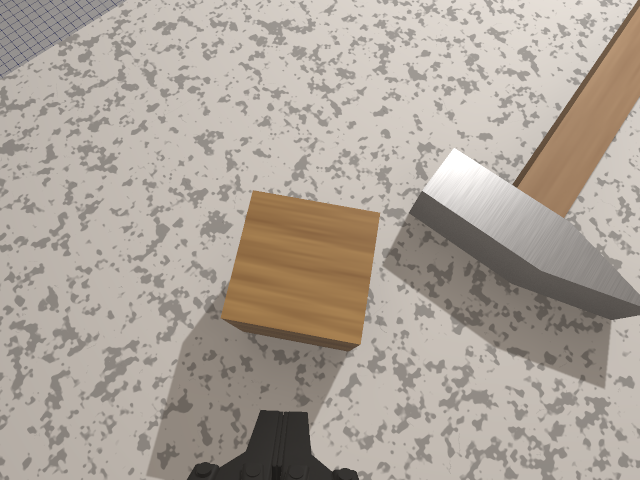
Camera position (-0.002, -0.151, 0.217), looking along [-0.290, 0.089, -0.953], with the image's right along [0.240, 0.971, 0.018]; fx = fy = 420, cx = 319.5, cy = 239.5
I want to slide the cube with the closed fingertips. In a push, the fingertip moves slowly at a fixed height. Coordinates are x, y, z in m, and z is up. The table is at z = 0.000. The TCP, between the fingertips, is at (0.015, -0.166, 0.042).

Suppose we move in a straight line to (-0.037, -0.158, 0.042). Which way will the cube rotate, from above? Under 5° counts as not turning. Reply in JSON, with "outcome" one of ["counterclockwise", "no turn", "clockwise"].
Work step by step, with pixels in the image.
The push goes from (283, 429) to (275, 294).
In the image, it goes mostly up.
The center of mass is at (304, 277). Projected to the push's height, it's at (304, 270).
The push's line passes left of the center of mass.
Pushing up, left of the center of mass, turns it clockwise.
Answer: {"outcome": "clockwise"}
